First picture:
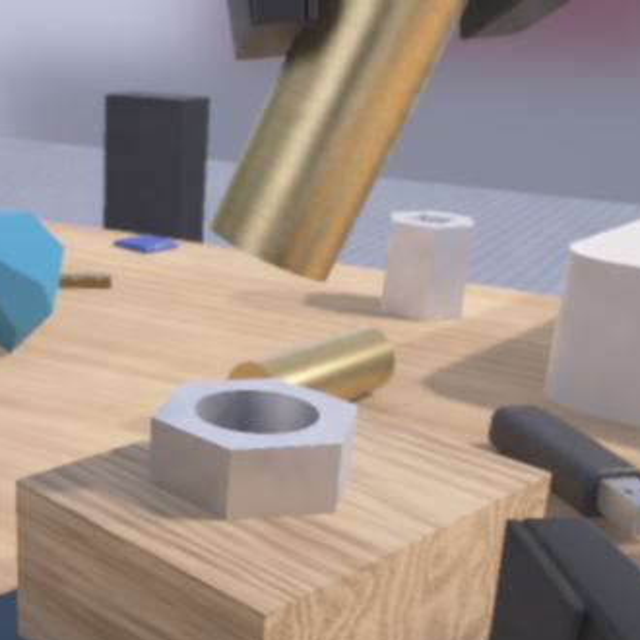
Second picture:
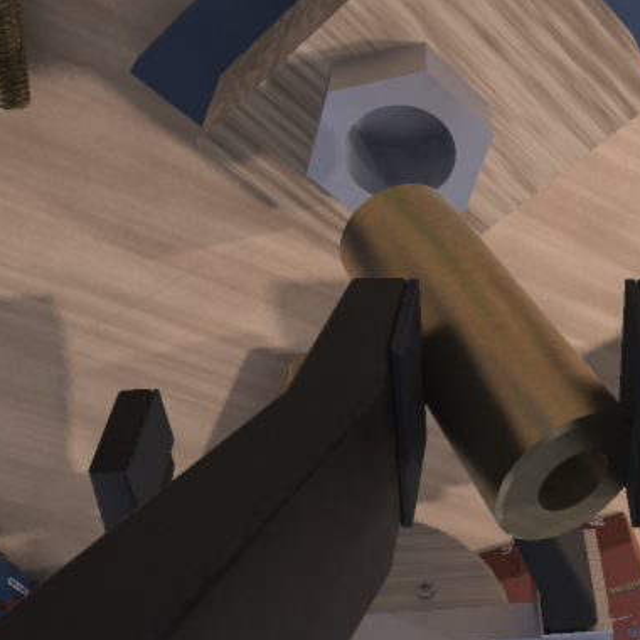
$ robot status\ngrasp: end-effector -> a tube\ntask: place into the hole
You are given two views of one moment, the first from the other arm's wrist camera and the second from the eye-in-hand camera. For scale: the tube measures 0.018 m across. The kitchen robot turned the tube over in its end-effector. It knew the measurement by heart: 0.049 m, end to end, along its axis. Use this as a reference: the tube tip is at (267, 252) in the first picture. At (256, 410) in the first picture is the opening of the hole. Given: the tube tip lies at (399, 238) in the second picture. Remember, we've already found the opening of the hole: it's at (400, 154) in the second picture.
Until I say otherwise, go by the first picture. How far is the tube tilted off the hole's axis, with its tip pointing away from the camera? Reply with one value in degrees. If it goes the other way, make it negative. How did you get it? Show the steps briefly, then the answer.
If it were straight, the tube would be seen about 78° from end-on
It's seen about 82° from end-on
Its tail end leans 82 - 78 = 4° away from the camera, so its tip points towards the camera
Answer: -4
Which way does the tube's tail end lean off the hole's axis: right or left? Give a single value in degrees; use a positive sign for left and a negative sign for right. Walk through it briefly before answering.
Tip at (267, 252)
30 mm back along its center line: (370, 39)
If it were straight, that would be at (284, 18)
The difference has a component of 87.8 px right
At about 7.9 px/mm, that's 87.8 / 7.9 = 11.1 mm
Its tail end leans asin(11.1 / 30) = 22° that way, so its tip points left
Answer: -22
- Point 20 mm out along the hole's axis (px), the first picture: (266, 276)
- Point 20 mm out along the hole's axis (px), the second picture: (399, 225)
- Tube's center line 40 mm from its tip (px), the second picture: (532, 424)
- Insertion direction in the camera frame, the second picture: [-0.11, -0.59, 0.80]
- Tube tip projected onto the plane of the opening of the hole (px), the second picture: (400, 154)
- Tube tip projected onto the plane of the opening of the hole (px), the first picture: (256, 410)
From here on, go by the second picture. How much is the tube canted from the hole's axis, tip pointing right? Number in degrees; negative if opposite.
-22
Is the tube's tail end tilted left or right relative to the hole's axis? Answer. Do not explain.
Right
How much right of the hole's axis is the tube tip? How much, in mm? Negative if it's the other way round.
0.0
